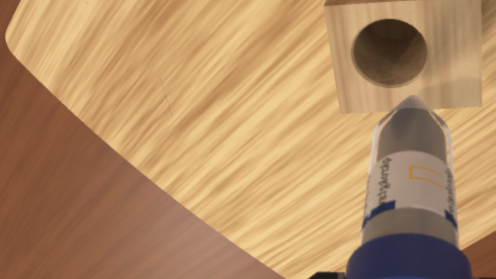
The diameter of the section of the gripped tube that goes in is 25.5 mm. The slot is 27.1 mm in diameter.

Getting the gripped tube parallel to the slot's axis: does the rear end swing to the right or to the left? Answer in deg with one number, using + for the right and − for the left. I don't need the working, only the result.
0
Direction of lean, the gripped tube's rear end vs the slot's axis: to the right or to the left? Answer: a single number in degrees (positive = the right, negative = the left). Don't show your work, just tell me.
0
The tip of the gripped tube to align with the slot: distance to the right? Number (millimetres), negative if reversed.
-9
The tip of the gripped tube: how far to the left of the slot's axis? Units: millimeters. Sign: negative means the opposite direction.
-9
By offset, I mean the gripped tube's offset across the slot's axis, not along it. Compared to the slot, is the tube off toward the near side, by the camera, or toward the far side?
Toward the far side, 15 mm.
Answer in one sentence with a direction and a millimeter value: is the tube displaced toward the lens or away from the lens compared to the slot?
It is displaced 15 mm away from the lens.
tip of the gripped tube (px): x=413, y=102
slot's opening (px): x=390, y=54
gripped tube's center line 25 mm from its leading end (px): x=412, y=144
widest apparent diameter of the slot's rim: 75 px
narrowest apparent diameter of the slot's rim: 66 px
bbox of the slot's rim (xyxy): [353, 19, 427, 86]
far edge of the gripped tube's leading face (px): x=412, y=109
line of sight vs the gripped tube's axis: 33°
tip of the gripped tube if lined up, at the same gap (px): x=389, y=64
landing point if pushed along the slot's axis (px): x=413, y=91
